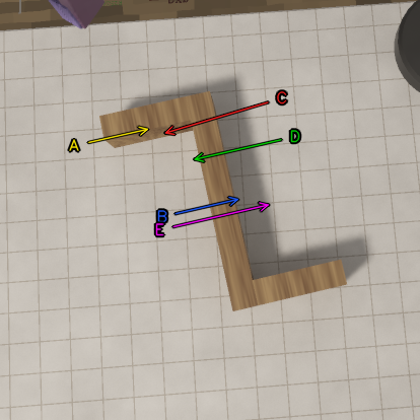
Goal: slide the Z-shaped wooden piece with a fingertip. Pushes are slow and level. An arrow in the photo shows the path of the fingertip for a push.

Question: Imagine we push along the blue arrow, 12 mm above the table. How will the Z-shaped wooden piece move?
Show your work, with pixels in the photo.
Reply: The push goes from [175, 213] to [237, 199].
In the photo, it goes mostly right.
The center of mass is at [222, 201].
The push's line passes through the center of mass.
Pushing right, through the center of mass, slides it with almost no turn.
Answer: It slides along with almost no turn.
